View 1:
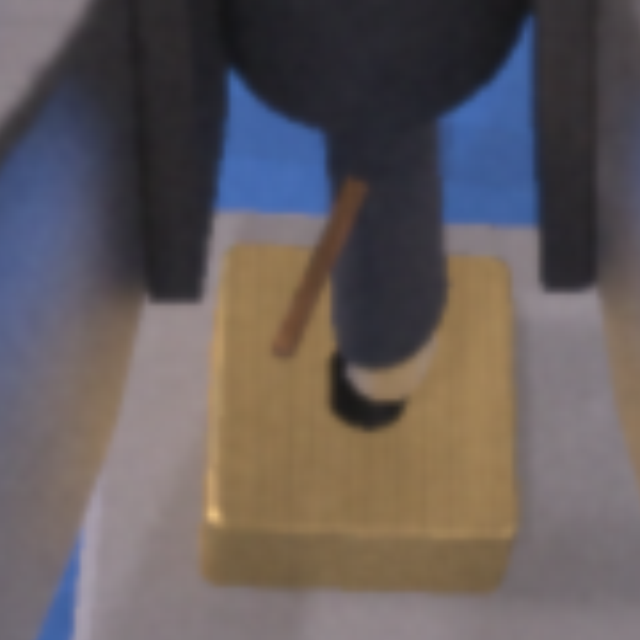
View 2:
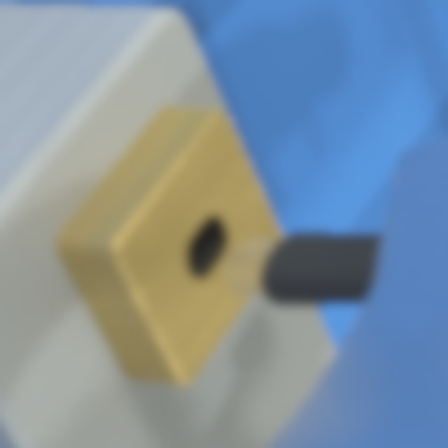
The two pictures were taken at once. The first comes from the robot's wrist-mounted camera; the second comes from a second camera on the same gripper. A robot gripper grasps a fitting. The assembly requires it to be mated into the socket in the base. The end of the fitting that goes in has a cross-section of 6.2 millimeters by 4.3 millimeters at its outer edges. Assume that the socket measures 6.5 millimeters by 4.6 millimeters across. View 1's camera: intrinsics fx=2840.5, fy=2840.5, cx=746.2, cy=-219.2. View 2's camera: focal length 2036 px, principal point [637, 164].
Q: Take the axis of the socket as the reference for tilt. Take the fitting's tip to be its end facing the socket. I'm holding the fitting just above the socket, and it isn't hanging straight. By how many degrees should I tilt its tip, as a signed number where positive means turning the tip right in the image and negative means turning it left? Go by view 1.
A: -8°
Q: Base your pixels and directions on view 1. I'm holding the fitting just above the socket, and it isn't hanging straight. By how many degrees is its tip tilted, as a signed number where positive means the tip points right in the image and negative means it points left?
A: 8°
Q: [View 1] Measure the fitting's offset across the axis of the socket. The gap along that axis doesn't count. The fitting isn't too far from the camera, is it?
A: No, it isn't.
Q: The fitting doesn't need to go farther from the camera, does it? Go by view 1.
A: Yes, it does.
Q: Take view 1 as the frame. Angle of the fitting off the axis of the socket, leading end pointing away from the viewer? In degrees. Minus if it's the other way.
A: 5
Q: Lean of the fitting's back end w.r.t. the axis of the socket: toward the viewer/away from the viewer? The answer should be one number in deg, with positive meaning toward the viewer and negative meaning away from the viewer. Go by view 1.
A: 5
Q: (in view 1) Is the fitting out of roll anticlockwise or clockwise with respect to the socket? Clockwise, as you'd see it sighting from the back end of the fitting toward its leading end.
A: clockwise
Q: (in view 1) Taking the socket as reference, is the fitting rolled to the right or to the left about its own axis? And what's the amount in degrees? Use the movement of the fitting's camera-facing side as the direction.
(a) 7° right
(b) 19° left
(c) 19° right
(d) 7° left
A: b
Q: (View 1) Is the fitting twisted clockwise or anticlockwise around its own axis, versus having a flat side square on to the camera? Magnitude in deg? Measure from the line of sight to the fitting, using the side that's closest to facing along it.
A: clockwise, 22°
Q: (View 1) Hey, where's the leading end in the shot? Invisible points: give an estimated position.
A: [393, 354]
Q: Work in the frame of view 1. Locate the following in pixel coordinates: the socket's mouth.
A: [367, 382]
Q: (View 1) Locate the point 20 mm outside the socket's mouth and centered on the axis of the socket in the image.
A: [411, 170]
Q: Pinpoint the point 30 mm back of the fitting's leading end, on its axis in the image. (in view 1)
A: [377, 34]
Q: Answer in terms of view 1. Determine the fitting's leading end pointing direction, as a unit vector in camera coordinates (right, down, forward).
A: [-0.07, 0.67, 0.74]
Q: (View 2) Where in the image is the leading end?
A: [247, 267]
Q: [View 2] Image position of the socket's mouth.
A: [207, 247]
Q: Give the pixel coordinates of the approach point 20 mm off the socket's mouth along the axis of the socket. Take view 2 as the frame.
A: [400, 265]
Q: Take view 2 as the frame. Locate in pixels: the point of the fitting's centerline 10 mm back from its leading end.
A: [334, 268]
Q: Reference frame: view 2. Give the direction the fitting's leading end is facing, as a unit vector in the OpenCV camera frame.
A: [-0.84, 0.02, 0.54]
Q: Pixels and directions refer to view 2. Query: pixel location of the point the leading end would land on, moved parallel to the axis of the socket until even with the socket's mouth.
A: [204, 263]
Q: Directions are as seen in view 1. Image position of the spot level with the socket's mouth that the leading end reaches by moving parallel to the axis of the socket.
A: [384, 399]
